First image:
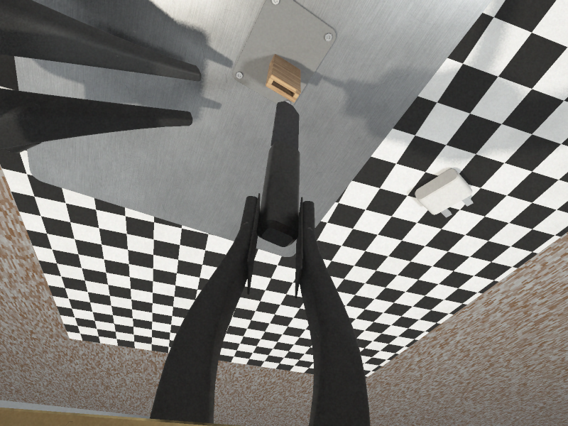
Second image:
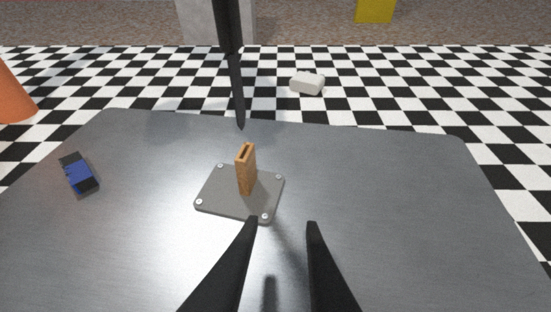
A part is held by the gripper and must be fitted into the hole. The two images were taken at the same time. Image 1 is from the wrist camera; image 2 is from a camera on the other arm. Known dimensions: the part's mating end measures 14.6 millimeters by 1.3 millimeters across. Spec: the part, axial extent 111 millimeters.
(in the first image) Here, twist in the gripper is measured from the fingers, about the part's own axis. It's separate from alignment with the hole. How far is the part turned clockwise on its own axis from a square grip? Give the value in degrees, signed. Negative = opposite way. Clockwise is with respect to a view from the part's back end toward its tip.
26
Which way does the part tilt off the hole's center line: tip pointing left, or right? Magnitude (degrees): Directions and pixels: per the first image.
Right, 1°
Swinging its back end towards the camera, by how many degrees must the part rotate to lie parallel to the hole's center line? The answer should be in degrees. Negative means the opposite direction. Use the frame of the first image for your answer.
-1
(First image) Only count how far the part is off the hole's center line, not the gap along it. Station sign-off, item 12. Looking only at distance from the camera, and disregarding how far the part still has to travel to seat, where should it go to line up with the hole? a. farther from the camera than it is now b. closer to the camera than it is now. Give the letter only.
b
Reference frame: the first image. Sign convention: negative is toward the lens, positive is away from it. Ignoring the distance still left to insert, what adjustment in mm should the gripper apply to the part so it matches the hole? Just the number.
-1.1
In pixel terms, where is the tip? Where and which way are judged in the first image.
[288, 103]
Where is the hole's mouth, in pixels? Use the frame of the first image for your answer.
[283, 89]
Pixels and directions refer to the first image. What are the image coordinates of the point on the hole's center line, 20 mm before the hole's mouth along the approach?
[282, 102]
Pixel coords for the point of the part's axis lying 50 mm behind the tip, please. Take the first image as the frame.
[284, 146]
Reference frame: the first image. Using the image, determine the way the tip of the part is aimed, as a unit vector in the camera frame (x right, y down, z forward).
[0.05, -0.68, 0.73]
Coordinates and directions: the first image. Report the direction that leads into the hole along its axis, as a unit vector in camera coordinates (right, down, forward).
[0.03, -0.69, 0.72]
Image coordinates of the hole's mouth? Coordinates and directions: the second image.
[244, 151]
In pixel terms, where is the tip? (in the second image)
[243, 128]
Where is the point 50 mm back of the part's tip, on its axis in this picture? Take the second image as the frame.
[233, 58]
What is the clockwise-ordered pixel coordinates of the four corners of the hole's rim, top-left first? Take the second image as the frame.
[246, 144], [249, 144], [242, 158], [238, 158]
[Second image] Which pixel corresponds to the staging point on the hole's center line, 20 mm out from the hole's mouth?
[241, 129]
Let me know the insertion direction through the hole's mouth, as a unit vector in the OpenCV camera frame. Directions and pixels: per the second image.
[0.01, 0.73, 0.68]
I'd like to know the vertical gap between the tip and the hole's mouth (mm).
18.4 mm
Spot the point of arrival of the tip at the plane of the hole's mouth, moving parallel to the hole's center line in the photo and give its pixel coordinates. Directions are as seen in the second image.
[245, 147]
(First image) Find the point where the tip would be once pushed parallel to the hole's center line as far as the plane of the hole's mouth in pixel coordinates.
[289, 91]
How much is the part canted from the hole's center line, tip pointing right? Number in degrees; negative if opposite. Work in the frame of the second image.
1
